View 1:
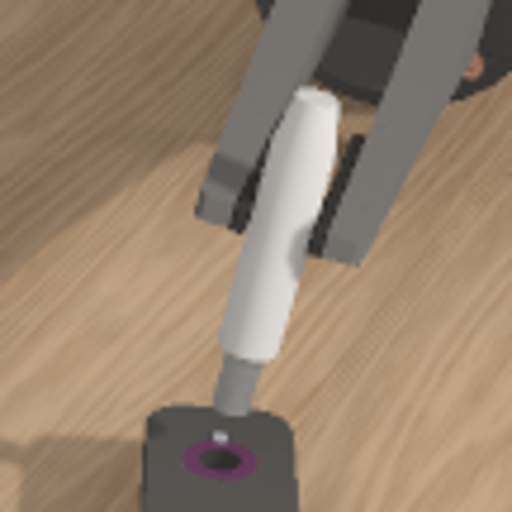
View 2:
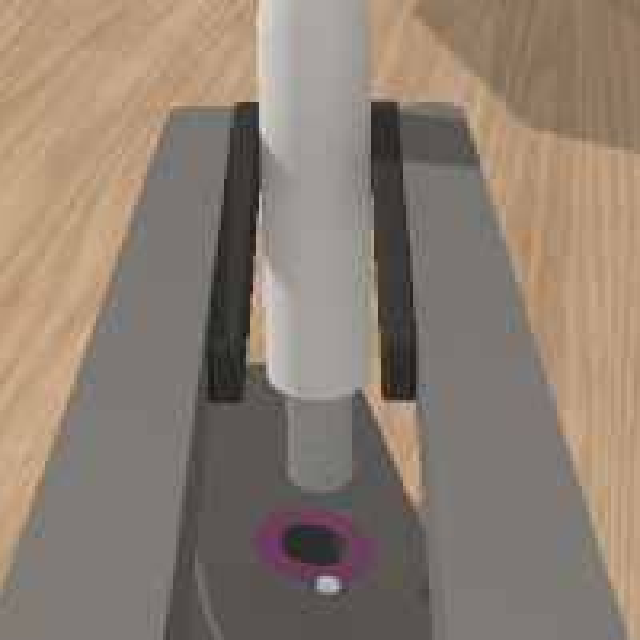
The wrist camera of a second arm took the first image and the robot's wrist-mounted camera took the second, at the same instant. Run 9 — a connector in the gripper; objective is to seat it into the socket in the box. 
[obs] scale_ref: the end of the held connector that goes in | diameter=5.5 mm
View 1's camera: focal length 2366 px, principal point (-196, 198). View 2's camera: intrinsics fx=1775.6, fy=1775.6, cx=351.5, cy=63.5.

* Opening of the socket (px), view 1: (220, 460)
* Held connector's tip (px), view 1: (229, 411)
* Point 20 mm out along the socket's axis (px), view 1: (229, 337)
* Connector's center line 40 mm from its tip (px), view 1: (299, 161)
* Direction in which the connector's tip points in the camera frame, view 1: [-0.16, 0.88, 0.44]
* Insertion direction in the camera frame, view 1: [0.01, 0.90, 0.43]
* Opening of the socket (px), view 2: (313, 545)
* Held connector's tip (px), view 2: (320, 479)
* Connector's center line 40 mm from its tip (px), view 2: (314, 48)
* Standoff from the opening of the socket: 7.5 mm
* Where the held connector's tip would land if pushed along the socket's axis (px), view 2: (307, 553)
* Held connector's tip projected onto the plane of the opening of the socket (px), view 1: (225, 456)
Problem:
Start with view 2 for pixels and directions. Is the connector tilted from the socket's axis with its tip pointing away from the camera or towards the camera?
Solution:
Away
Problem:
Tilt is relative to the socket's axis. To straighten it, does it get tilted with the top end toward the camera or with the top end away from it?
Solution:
Top away
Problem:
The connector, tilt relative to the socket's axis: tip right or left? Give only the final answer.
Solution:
Right
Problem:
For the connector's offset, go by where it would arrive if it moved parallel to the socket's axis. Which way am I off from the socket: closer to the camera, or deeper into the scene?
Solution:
Closer to the camera.
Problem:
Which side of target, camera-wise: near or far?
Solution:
Near.
